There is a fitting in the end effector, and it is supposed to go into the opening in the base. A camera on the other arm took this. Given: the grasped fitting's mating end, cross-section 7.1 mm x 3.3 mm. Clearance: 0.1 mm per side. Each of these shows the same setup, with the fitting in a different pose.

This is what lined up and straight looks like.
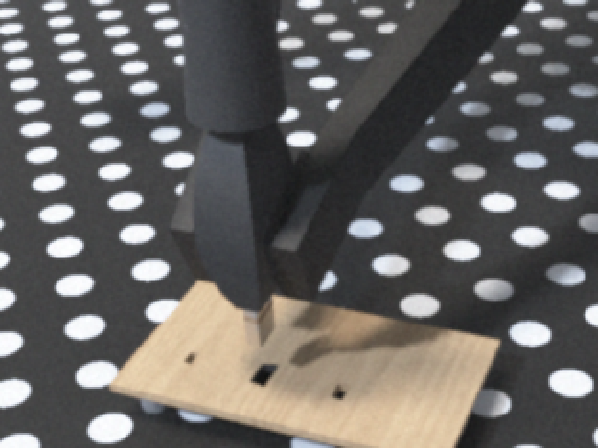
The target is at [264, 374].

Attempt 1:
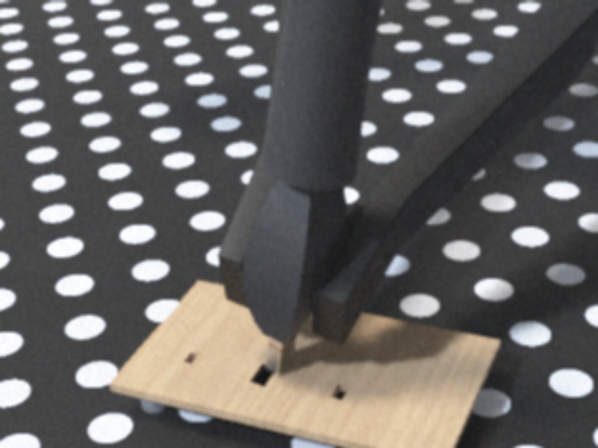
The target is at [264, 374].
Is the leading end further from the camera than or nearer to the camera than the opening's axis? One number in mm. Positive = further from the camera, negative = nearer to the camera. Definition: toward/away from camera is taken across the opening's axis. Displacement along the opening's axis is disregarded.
2.0
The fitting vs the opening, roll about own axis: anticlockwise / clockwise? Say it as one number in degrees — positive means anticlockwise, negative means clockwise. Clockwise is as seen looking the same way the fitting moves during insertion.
-4.7
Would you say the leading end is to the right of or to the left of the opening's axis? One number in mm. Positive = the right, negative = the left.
3.1
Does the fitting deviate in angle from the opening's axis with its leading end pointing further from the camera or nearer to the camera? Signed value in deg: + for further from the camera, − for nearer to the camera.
4.7
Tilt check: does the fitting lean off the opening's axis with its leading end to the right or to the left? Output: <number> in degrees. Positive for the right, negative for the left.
-10.7
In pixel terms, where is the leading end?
[278, 361]
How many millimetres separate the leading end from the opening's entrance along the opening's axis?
1.1 mm

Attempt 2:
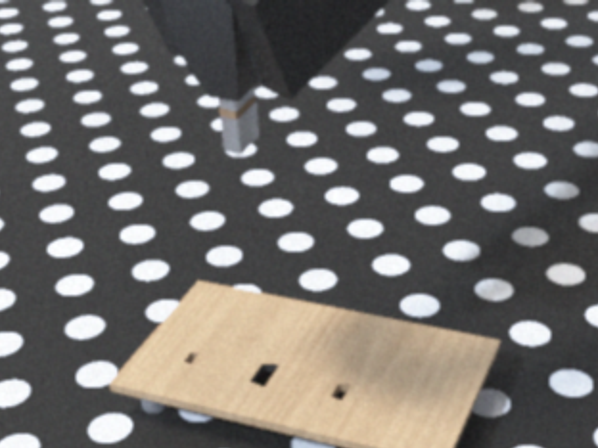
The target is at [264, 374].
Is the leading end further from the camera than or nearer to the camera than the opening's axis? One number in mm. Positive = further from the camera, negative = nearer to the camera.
0.0
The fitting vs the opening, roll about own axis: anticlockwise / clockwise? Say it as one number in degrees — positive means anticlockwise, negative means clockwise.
0.0
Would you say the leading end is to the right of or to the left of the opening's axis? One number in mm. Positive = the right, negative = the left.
0.0
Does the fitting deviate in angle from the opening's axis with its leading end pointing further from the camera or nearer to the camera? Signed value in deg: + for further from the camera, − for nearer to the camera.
0.2
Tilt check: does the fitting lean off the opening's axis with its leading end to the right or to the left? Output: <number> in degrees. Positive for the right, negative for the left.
-0.1
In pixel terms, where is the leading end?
[240, 144]
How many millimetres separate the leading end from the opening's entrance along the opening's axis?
43.7 mm

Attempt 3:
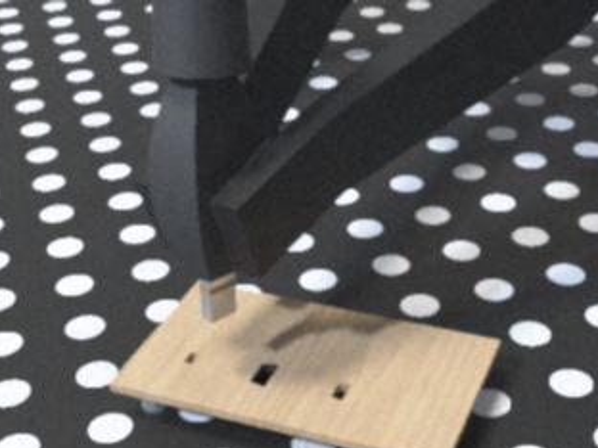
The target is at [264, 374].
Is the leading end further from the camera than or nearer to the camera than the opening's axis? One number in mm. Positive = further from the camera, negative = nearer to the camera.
3.4
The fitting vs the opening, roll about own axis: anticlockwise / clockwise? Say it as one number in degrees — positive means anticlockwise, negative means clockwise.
-14.8
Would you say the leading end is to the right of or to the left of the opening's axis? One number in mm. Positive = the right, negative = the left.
-7.3
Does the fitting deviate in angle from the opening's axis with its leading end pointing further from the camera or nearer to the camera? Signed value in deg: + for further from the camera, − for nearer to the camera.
-9.0
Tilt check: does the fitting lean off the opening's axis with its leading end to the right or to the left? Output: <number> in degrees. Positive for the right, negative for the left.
-4.1
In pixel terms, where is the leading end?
[218, 315]
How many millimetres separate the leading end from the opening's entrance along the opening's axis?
11.8 mm

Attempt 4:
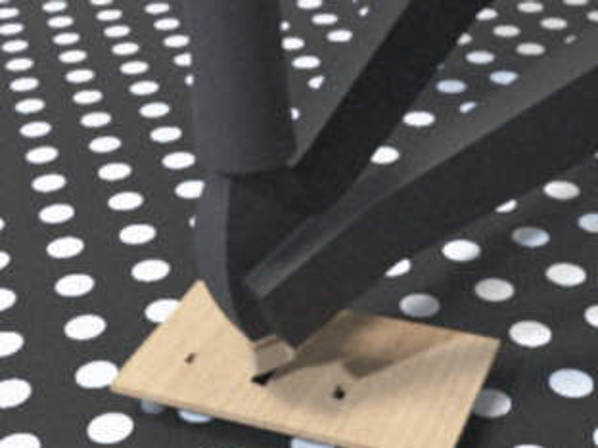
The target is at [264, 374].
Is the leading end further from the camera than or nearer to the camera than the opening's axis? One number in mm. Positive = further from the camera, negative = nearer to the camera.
-1.4
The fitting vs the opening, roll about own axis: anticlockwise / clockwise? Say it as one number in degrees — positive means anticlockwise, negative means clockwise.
-32.2
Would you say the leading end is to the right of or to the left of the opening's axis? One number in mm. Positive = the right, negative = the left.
0.8
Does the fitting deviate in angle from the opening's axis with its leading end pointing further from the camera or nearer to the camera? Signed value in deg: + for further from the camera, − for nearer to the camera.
0.0
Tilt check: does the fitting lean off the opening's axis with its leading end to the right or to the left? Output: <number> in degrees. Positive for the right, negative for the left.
0.0
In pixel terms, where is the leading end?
[267, 365]
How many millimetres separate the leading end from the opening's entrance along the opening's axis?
3.0 mm

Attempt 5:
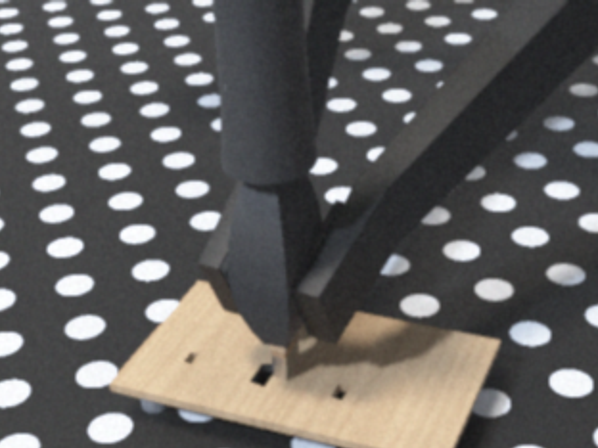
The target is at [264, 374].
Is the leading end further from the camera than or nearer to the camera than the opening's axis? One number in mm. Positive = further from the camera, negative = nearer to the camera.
0.7
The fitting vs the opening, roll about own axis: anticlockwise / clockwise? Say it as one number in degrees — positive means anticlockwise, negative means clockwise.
1.9
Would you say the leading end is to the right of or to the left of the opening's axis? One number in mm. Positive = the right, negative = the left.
4.3
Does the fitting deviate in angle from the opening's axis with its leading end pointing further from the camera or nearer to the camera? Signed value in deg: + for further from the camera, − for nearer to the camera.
0.0
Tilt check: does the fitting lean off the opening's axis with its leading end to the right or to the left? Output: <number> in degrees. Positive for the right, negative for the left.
0.0
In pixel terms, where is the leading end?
[286, 369]
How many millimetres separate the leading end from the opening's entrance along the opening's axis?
0.1 mm
